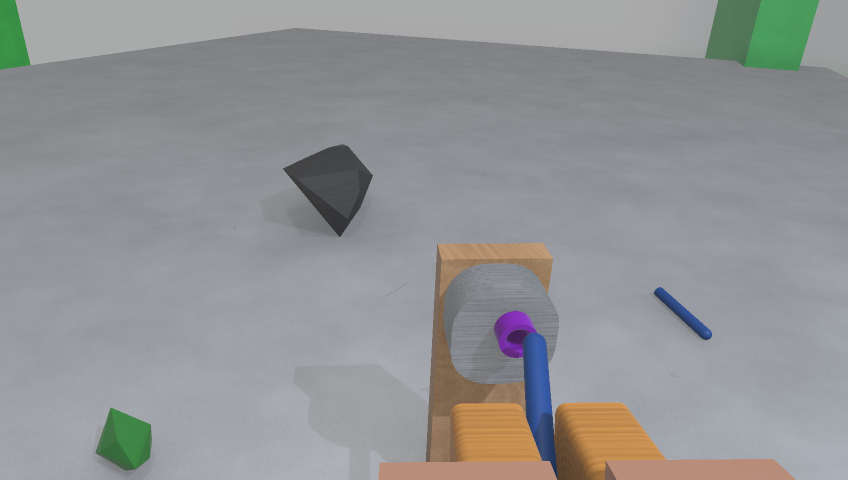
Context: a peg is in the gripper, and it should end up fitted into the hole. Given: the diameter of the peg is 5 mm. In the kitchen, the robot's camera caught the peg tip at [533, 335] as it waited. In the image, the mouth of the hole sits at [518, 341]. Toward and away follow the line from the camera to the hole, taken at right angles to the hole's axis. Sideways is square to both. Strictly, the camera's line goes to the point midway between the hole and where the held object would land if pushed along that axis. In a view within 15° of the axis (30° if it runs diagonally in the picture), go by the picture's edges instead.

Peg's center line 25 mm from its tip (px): [541, 445]
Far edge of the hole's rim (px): [522, 350]
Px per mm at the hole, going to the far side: 3.7
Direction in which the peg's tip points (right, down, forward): [0.08, -0.68, 0.73]
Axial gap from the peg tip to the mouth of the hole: 3 mm
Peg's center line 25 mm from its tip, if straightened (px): [572, 416]
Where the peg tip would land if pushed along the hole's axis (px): [530, 327]
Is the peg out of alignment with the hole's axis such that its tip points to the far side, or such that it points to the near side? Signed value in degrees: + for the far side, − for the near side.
-12.7
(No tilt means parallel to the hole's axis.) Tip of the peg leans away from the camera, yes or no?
No
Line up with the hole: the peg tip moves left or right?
Left
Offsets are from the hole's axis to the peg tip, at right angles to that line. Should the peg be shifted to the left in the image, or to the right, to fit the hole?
It should be shifted to the left.
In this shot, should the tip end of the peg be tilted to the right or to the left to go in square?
It should be tilted to the left.
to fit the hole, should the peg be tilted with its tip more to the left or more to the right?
left
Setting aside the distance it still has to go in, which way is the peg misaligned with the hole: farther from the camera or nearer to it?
Nearer
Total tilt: 20.8°
